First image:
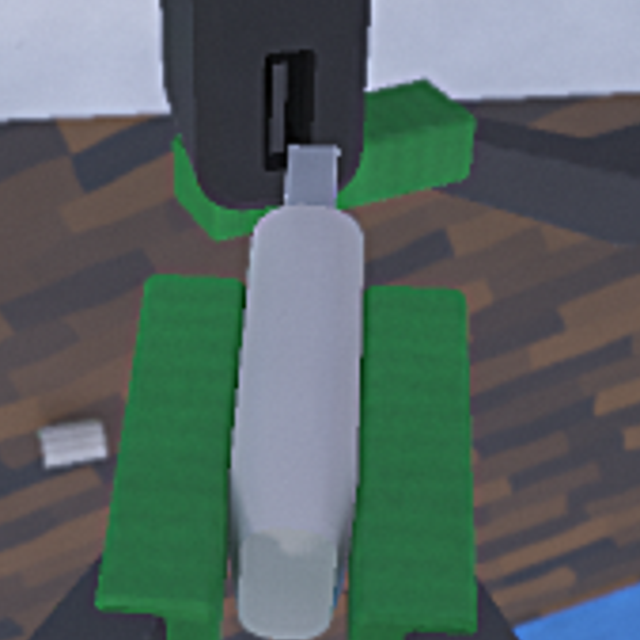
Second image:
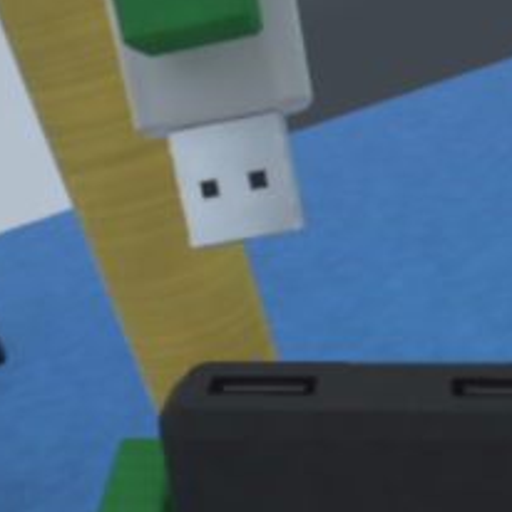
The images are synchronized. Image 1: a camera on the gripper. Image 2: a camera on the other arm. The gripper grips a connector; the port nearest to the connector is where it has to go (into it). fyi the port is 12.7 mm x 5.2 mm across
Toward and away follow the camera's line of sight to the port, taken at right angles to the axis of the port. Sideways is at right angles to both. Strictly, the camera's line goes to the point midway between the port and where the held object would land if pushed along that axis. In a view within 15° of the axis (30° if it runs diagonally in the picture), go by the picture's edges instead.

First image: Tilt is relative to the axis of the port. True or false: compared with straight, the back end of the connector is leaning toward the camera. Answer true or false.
false
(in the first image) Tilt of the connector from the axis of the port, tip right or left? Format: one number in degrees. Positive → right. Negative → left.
18
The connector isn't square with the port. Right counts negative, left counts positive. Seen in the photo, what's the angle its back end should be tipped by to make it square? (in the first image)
-18°
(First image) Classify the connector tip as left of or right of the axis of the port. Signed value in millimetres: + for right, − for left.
-1.7
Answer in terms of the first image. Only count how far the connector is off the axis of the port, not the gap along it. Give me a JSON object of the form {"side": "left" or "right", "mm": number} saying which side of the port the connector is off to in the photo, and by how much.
{"side": "left", "mm": 1.7}
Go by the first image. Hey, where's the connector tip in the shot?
(310, 197)
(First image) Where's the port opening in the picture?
(288, 112)
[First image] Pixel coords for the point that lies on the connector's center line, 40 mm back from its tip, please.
(289, 531)
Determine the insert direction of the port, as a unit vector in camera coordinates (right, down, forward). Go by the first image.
[-0.17, -0.66, 0.73]
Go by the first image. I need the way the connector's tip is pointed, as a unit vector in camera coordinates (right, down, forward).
[0.09, -0.79, 0.61]
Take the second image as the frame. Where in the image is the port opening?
(262, 385)
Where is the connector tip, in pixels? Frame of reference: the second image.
(249, 239)
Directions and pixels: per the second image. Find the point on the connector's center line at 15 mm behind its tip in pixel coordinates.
(219, 91)
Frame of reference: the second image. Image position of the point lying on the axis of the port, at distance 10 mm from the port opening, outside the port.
(255, 303)
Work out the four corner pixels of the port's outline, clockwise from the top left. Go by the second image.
(213, 375), (318, 376), (314, 395), (204, 394)
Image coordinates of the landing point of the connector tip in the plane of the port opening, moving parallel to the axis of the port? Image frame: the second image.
(260, 379)
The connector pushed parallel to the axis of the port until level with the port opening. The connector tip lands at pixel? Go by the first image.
(272, 117)
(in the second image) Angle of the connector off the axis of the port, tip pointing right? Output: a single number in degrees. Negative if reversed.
7
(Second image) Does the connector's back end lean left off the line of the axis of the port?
Yes
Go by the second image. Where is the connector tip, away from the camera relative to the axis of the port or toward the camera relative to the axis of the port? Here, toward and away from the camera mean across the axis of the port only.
Away
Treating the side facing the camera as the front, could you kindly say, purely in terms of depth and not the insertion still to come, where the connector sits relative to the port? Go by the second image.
Behind it
